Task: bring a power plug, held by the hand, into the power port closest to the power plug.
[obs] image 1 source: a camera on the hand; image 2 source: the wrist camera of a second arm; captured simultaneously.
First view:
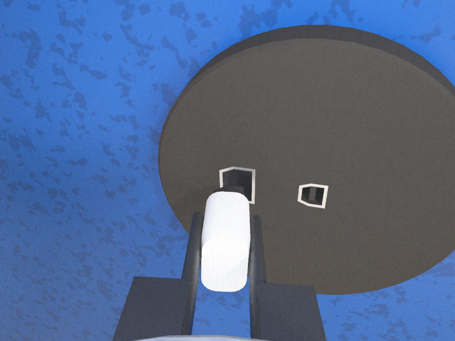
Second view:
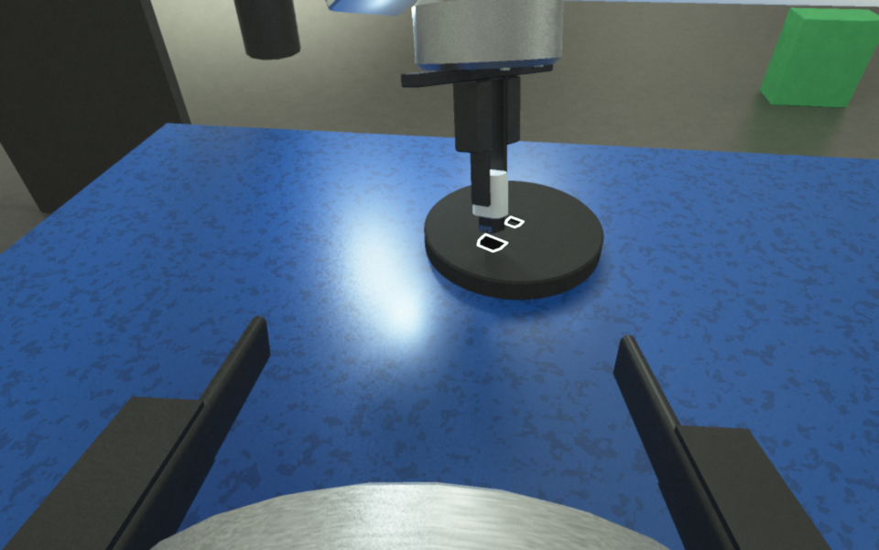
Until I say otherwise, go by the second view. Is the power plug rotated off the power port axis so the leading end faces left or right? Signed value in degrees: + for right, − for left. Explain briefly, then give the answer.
Leading end at [490, 230]
10 mm back along its center line: [490, 214]
If it were straight, that would be at [491, 216]
The difference has a component of 1.0 px left
At about 1.65 px/mm, that's 1.0 / 1.65 = 0.6 mm
Its tail end leans asin(0.6 / 10) = 3° that way, so its leading end points right
So: 3
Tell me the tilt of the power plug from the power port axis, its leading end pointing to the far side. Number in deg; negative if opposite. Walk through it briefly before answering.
Leading end at [490, 230]
10 mm back along its center line: [490, 214]
If it were straight, that would be at [491, 216]
The difference has a component of 2.6 px to the far side
At about 0.92 px/mm, that's 2.6 / 0.92 = 2.8 mm
Its tail end leans asin(2.8 / 10) = 16° that way, so its leading end points to the near side
So: -16
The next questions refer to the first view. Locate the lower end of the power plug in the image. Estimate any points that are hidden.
[227, 202]
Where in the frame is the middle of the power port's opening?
[237, 184]
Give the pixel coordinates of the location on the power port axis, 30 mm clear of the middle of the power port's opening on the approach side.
[216, 241]
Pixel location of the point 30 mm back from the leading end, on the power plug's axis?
[225, 253]
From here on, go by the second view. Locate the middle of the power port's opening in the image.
[490, 243]
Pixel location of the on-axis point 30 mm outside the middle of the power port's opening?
[493, 202]
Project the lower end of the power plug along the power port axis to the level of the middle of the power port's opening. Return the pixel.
[489, 244]
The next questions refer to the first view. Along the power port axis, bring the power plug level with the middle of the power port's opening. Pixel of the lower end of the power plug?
[234, 184]
